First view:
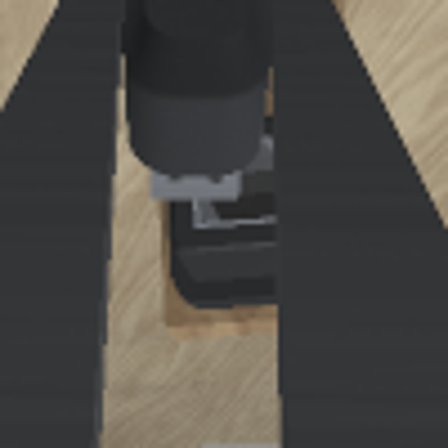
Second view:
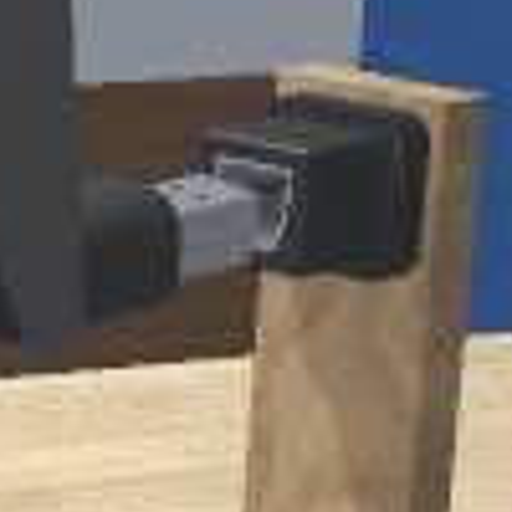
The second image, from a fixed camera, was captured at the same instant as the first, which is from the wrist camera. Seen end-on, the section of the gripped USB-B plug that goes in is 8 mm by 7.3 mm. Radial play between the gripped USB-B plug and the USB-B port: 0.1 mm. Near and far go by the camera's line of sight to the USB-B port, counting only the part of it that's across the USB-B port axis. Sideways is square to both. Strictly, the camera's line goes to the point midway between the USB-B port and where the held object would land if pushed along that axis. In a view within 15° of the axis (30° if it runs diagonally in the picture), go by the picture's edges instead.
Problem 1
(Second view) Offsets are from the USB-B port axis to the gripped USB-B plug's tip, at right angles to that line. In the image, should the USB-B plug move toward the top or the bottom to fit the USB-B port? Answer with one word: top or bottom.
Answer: top
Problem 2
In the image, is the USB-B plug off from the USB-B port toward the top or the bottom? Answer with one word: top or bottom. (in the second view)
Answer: bottom
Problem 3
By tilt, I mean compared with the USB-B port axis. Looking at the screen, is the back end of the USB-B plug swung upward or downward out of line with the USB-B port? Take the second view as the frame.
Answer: downward
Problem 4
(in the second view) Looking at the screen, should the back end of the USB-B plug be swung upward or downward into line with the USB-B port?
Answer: upward
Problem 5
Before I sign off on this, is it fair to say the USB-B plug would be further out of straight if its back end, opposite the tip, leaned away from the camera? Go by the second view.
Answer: Yes
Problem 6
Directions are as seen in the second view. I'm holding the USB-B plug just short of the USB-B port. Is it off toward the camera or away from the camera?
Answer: It's off toward the camera.
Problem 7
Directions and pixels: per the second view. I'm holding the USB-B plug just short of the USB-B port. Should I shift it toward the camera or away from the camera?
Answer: I should shift it away from the camera.
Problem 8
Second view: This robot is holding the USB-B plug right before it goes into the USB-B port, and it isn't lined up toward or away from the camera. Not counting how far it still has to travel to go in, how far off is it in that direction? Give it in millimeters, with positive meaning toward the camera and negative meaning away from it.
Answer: +3.1 mm
